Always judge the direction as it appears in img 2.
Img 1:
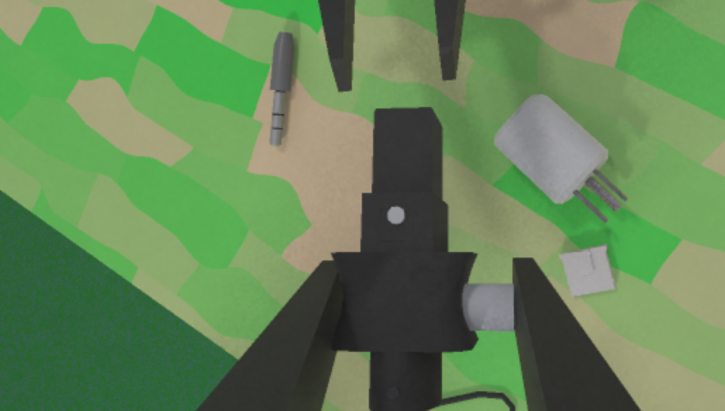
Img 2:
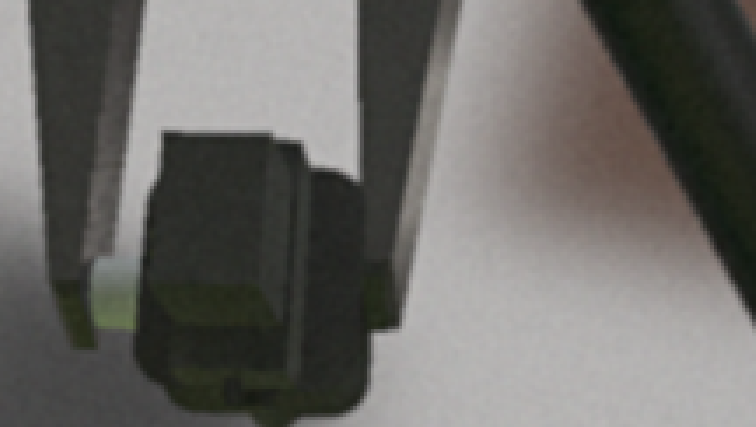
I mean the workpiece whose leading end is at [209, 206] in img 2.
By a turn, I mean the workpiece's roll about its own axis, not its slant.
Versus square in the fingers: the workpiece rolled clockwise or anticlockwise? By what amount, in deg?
Clockwise, 6 degrees

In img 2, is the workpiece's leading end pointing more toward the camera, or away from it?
Toward

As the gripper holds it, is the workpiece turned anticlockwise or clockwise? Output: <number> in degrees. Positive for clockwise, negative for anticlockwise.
+6
